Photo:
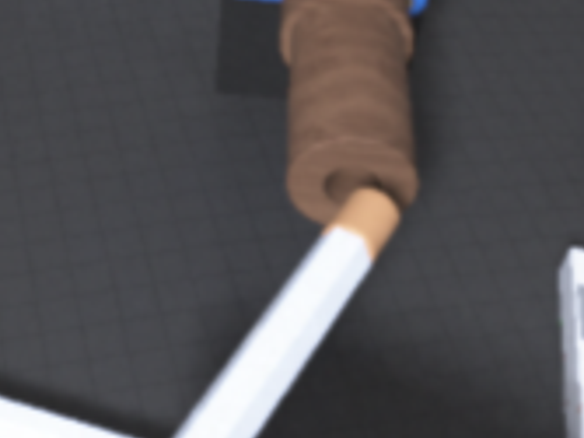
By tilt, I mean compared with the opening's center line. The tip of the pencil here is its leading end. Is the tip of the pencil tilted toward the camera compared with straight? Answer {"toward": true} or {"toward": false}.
{"toward": false}
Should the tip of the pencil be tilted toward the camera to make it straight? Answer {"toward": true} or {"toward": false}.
{"toward": true}
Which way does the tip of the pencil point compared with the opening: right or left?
Right
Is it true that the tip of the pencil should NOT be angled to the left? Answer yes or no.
no
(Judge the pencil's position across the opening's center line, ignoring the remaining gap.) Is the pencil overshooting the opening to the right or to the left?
right
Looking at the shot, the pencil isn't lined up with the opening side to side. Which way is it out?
Right
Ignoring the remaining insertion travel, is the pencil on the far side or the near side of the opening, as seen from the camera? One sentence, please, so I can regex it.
It is on the near side.
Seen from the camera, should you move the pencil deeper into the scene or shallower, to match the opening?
Deeper
